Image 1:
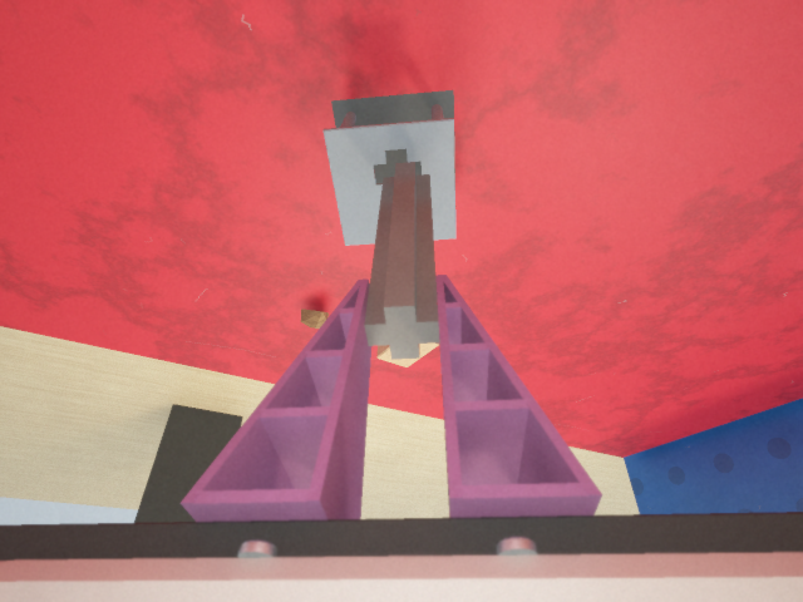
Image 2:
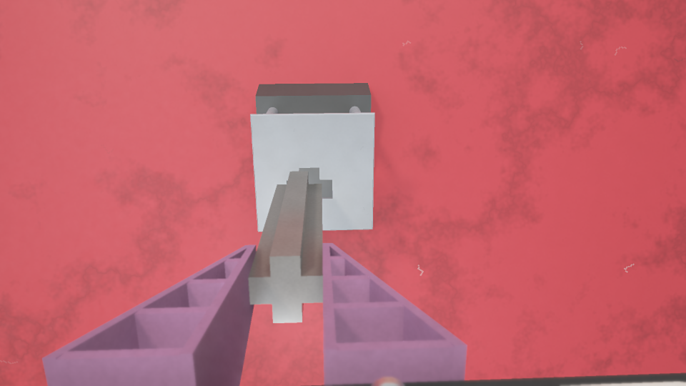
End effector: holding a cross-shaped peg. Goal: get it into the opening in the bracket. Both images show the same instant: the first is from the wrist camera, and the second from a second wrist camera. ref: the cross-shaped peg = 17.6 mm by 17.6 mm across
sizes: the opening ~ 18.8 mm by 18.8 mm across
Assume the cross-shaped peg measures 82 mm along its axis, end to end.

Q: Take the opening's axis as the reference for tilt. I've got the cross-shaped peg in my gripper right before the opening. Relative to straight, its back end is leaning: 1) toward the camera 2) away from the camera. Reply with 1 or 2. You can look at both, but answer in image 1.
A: 2
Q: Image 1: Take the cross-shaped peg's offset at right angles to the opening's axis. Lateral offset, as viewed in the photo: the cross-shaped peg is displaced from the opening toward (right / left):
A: Right
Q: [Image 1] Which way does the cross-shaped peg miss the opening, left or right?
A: right
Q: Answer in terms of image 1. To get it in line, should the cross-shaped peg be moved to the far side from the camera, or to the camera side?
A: To the camera side, 0.9 mm.
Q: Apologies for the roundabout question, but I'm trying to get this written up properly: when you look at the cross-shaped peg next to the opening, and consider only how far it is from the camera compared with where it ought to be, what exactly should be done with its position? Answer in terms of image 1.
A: Move it closer to the camera
